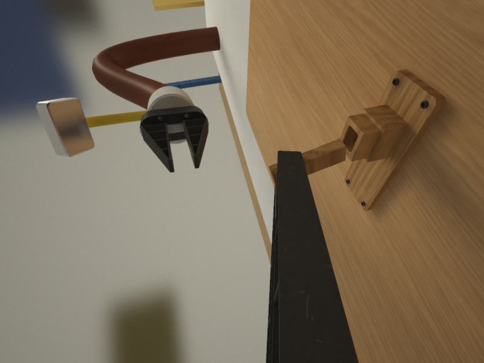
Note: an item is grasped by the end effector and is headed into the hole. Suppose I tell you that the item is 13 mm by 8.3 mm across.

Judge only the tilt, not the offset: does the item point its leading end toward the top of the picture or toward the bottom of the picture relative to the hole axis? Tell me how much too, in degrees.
9.9° up
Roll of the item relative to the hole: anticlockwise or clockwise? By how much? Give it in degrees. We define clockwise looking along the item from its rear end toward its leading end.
1.3° anticlockwise
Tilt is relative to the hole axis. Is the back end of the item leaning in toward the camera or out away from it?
away
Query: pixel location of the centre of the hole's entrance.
[349, 139]
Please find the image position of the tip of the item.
[342, 149]
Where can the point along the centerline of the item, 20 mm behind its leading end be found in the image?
[311, 161]
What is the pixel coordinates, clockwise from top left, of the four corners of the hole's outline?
[349, 124], [357, 135], [350, 153], [342, 143]
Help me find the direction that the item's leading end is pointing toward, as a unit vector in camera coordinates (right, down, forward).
[0.93, -0.36, -0.05]
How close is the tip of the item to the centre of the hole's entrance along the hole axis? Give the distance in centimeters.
0.74 cm
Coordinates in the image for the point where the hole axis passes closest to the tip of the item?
[338, 141]
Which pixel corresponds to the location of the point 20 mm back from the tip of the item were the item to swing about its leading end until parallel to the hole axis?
[312, 155]
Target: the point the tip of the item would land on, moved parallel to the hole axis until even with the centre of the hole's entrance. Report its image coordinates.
[353, 147]
